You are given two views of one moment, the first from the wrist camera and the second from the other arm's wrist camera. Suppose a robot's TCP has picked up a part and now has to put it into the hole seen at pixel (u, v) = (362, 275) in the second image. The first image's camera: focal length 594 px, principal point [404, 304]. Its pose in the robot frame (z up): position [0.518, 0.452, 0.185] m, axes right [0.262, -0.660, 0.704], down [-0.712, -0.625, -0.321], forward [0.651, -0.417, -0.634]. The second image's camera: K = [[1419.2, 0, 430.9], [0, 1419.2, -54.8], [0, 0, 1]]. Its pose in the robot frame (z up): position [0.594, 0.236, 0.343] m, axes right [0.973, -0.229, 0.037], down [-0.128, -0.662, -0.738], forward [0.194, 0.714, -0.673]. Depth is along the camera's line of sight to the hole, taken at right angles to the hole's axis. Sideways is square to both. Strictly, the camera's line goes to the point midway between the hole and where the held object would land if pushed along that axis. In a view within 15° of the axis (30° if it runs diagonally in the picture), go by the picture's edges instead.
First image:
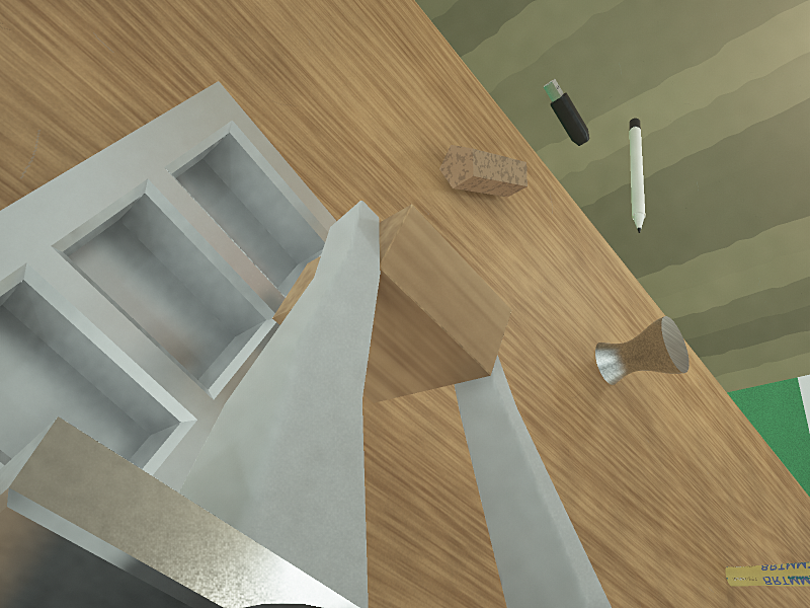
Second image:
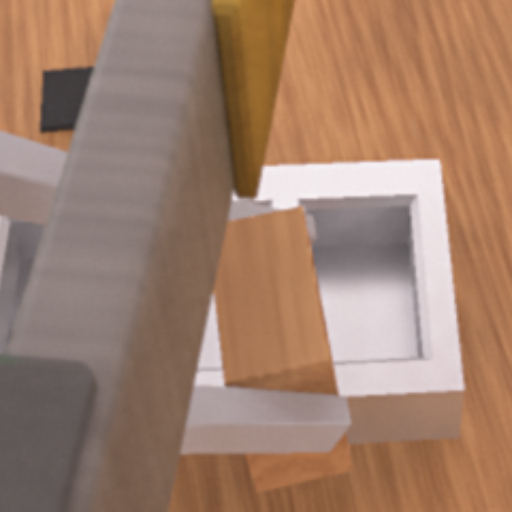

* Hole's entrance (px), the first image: [261, 210]
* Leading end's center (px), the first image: [340, 334]
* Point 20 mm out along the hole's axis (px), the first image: [304, 177]
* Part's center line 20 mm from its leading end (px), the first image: [388, 315]
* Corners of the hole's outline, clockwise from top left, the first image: [175, 170], [233, 128], [331, 243], [289, 294]
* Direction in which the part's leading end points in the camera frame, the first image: [-0.66, 0.26, 0.70]
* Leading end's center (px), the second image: [293, 402]
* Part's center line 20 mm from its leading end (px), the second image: [280, 350]
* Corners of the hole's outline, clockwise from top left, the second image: [306, 204], [410, 200], [423, 352], [308, 358]
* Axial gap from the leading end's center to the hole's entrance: 8.2 mm
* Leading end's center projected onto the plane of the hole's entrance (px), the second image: [294, 422]
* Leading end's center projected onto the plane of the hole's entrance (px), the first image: [321, 342]

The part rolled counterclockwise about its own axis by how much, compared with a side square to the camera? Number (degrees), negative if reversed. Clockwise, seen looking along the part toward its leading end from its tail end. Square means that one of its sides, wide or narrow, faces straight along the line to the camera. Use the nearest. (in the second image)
-4

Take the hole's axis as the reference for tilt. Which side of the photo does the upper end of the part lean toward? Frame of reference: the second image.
The left.

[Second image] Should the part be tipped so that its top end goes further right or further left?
right

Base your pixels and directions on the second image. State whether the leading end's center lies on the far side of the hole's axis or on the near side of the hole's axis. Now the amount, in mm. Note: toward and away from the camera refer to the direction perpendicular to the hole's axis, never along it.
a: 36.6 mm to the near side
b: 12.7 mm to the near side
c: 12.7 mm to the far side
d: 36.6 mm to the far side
a

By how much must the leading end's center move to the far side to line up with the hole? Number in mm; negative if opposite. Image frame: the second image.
36.6

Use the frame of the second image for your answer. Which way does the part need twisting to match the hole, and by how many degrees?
Clockwise, 7°

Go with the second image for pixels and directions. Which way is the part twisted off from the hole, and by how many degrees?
Counterclockwise, 7°

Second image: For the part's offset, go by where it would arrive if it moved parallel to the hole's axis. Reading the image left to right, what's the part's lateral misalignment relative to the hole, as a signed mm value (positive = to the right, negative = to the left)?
-15.9 mm

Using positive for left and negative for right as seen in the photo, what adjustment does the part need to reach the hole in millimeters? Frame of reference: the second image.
-15.9 mm
